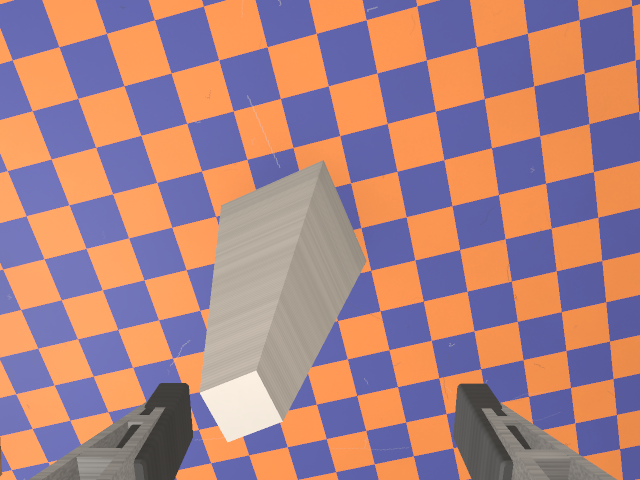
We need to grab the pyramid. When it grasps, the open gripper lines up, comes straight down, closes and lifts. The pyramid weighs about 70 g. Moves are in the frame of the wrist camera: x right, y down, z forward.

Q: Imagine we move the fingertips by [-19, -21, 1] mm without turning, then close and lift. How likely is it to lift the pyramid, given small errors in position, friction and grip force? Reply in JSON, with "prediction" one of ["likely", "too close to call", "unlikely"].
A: {"prediction": "too close to call"}
